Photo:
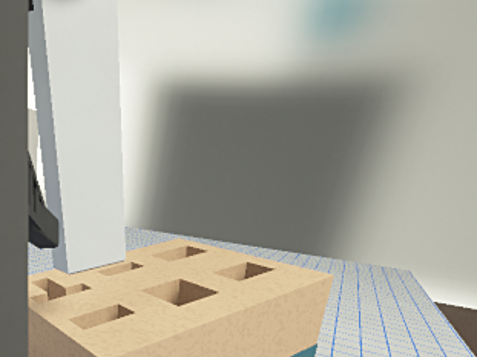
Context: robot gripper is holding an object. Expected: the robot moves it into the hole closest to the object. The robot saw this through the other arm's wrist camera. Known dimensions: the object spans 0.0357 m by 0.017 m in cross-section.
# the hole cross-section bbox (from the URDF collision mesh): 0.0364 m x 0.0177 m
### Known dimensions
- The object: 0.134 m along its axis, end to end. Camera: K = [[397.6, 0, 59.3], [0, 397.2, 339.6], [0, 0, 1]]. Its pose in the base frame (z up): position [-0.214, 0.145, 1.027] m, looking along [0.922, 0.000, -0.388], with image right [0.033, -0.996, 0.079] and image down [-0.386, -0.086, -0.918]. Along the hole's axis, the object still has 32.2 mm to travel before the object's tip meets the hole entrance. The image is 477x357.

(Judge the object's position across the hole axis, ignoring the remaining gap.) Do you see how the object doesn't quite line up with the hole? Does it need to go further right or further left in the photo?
It needs to go further right.

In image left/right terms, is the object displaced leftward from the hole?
Yes

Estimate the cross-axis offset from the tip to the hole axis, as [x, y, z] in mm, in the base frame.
[3.3, -5.8, 1.2]

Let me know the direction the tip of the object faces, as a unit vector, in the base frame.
[0.05, -0.18, -0.98]

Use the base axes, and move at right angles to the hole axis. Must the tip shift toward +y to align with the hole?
No

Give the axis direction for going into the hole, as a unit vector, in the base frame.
[0.09, -0.15, -0.98]

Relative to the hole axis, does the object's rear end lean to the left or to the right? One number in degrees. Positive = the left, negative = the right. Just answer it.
1.7

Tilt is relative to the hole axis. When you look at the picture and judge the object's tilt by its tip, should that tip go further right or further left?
The tip should go further left.

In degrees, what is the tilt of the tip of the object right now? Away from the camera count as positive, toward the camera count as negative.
-2.6°

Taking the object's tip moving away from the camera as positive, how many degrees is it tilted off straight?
-2.6°

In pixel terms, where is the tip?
(89, 265)

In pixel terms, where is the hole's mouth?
(102, 316)

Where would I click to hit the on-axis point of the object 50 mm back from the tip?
(82, 166)

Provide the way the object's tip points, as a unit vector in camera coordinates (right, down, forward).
[0.10, 0.90, 0.42]

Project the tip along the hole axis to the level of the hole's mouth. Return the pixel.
(92, 319)
